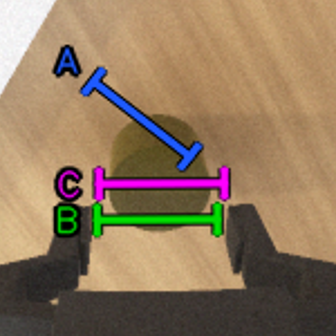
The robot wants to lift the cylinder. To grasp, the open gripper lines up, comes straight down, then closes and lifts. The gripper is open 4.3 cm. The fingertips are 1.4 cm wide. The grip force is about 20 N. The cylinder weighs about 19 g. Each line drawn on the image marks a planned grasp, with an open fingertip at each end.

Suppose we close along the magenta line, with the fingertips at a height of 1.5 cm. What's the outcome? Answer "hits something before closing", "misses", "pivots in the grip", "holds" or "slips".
holds
